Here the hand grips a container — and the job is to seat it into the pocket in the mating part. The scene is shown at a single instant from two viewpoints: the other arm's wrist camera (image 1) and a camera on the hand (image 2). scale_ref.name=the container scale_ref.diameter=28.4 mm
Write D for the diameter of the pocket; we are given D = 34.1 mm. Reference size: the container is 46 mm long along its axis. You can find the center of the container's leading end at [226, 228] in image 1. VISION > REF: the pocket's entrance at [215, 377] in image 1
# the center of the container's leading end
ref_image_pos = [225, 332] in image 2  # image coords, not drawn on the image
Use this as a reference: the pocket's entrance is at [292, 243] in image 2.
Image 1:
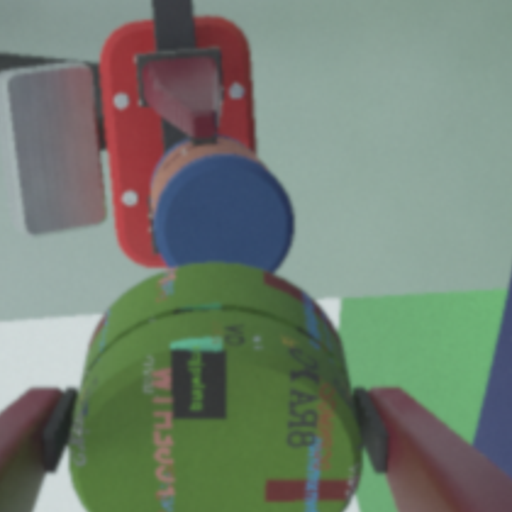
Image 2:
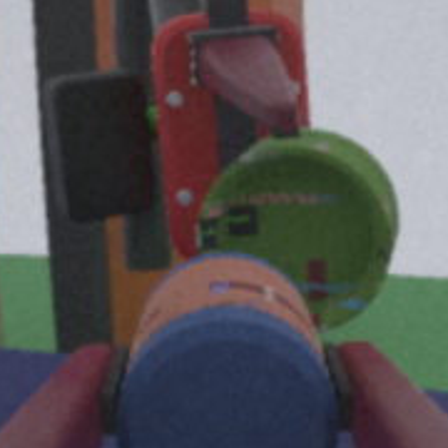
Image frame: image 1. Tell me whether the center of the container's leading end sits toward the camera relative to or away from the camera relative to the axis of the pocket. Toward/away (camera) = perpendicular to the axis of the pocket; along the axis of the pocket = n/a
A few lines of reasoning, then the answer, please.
Image 1: leading end at [226, 228], pocket at [215, 377]
Image 2: leading end at [225, 332], pocket at [292, 243]
Let g be the gap along the axis, d the offset away from image 1's camera, and s the offset to the right in image 1
s ≈ 2.2 mm
In image 1 it looks 29.4 mm out along the axis: 0.57 g - 0.82 d + 0.01 s = 29.4
In image 2 it looks -1.4 mm across the axis (right is positive): 0.83 d + 0.56 s = -1.4
Solving: g = 47.0 mm, d = -3.2 mm
=> toward
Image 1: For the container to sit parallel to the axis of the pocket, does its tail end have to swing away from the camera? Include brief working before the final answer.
Leading end at [226, 228]
30 mm back along its center line: [214, 202]
If it were straight, that would be at [224, 170]
The difference has a component of 29.9 px away from the camera
At about 4.02 px/mm, that's 29.9 / 4.02 = 7.4 mm
Its tail end leans asin(7.4 / 30) = 14° that way, so its leading end points toward the camera
=> no
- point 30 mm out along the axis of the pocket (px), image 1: [215, 284]
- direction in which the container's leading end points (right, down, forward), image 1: [0.08, 0.35, -0.93]
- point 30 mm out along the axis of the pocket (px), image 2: [263, 288]
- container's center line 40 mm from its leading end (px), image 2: [227, 416]
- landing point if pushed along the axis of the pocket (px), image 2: [278, 252]
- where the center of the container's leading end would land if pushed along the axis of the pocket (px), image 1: [229, 360]
